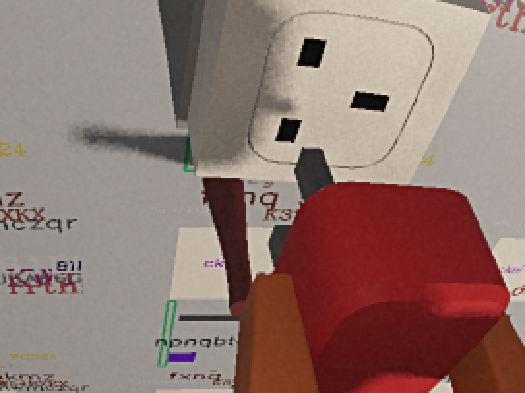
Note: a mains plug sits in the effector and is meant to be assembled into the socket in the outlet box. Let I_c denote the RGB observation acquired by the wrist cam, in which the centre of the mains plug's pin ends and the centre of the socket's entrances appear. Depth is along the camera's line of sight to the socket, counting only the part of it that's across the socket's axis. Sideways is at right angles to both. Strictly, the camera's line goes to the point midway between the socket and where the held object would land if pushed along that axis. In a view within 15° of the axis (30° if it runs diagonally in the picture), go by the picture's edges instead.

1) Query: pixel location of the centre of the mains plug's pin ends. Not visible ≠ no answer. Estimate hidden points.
(335, 199)
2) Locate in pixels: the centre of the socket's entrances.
(339, 98)
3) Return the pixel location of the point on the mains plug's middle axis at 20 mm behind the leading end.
(361, 278)
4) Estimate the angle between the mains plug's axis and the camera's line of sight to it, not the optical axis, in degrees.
51
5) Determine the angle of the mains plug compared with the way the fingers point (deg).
0
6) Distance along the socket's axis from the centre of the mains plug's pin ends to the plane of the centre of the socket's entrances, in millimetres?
22 mm
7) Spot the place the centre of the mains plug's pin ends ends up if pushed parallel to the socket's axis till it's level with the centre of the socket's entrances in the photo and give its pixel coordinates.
(311, 127)
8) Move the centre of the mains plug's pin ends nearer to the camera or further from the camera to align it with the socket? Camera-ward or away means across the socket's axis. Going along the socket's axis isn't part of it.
nearer
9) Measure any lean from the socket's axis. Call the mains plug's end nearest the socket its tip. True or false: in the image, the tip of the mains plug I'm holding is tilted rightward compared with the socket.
False
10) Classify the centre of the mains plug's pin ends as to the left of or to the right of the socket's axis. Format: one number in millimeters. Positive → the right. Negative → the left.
-9
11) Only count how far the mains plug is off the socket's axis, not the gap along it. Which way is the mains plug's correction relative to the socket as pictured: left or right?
Right
